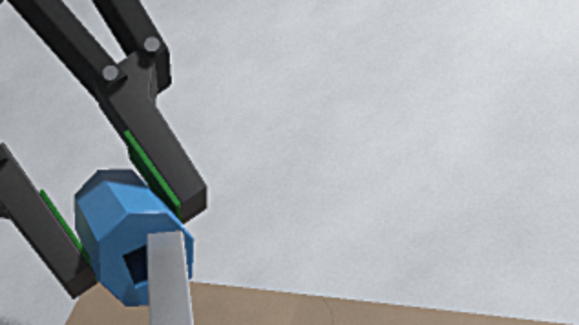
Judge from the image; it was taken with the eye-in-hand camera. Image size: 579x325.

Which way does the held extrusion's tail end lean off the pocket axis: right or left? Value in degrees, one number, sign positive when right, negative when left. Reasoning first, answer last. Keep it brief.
Tip at (166, 249)
30 mm back along its center line: (169, 296)
If it were straight, that would be at (191, 284)
The difference has a component of 21.1 px left
At about 3.95 px/mm, that's 21.1 / 3.95 = 5.3 mm
Its tail end leans asin(5.3 / 30) = 10° that way, so its tip points right
Answer: -10
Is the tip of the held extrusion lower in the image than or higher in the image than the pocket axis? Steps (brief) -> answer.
Tip at (166, 249), pocket at (146, 264)
Gap along the axis ≈ 2.7 mm
Pushed straight in, it lands at (164, 246)
Its miss has a component of 16.5 px toward the top of the picture
Scale that way ≈ 3.49 px/mm
Offset = 16.5 / 3.49 = 4.7 mm
Answer: Higher
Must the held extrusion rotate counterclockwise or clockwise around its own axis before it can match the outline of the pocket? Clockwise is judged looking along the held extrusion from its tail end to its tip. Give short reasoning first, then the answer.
Across its tip, its midline runs from (148, 251) to (184, 247)
Matched to the pocket, that would run from (149, 255) to (183, 243)
So it's rolled about 15° clockwise
Answer: Counterclockwise
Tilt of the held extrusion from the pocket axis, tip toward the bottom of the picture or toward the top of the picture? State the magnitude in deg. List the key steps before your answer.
Tip at (166, 249)
30 mm back along its center line: (169, 296)
If it were straight, that would be at (191, 284)
The difference has a component of 11.5 px toward the bottom of the picture
At about 3.87 px/mm, that's 11.5 / 3.87 = 3.0 mm
Its tail end leans asin(3.0 / 30) = 6° that way, so its tip points toward the top of the picture
Answer: Up, 6 degrees
